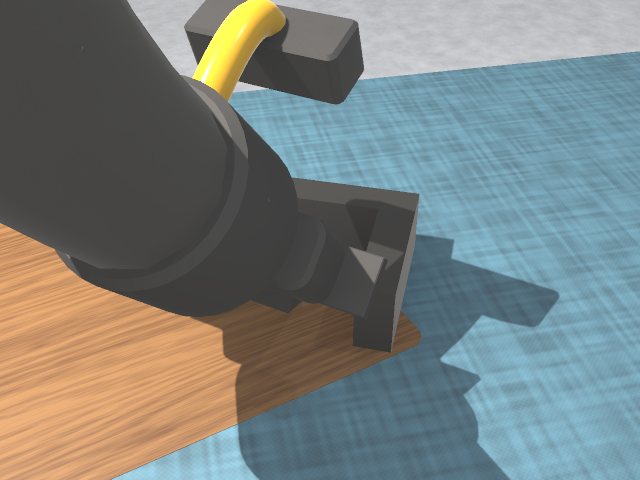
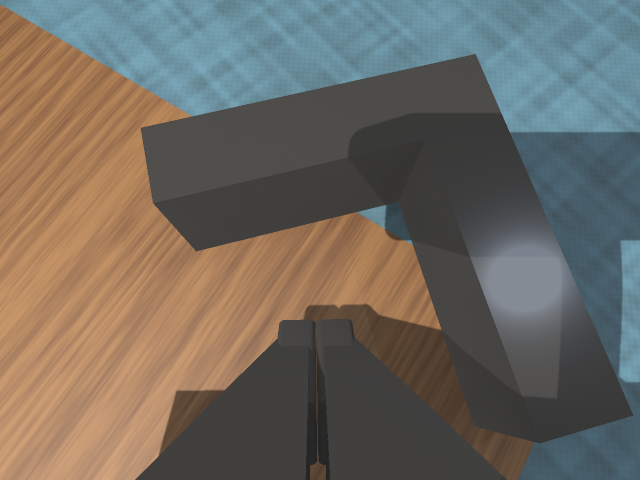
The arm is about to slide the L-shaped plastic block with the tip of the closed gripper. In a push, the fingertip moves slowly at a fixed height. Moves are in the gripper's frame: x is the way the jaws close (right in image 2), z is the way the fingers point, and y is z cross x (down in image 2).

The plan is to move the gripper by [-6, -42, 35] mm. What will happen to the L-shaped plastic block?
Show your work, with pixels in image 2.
The push goes from [316, 348] to [291, 139].
In image 2, it goes mostly up.
The center of mass is at [393, 214]. Projected to the push's height, it's at [388, 224].
The push's line passes left of the center of mass.
Pushing up, left of the center of mass, turns it clockwise.
Answer: It slides, and turns clockwise by about 25° (seen from above).

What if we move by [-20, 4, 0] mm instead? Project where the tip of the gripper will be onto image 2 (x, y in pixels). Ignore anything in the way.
[230, 365]

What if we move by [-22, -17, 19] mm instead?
[229, 250]
